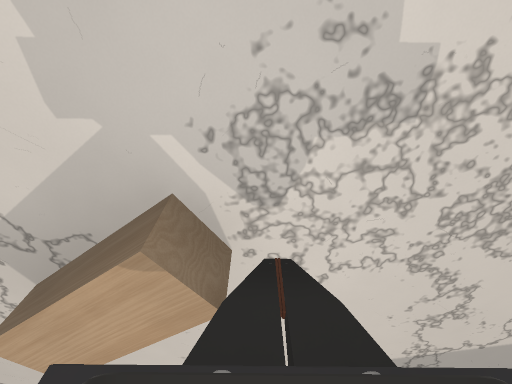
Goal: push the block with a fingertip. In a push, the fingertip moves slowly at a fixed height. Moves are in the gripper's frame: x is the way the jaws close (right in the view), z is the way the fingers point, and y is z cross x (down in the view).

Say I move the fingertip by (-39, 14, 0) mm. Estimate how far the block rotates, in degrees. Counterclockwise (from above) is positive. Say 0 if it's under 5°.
0
